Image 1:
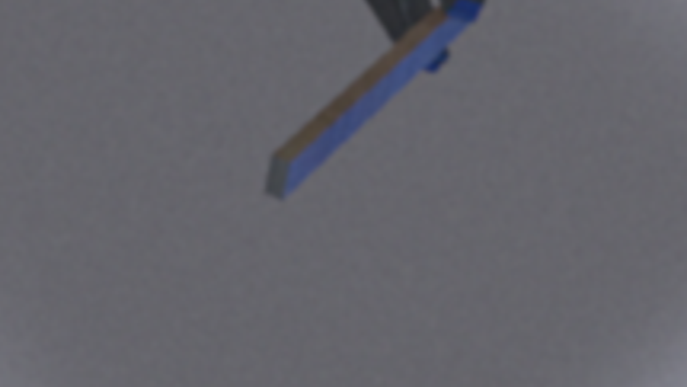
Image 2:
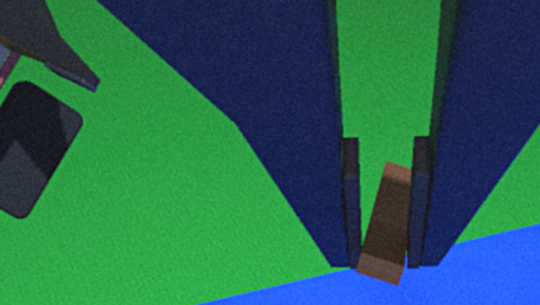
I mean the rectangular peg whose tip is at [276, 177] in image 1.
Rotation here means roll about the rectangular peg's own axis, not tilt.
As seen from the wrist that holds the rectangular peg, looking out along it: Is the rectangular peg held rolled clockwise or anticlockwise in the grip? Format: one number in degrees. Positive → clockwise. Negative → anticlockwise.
18
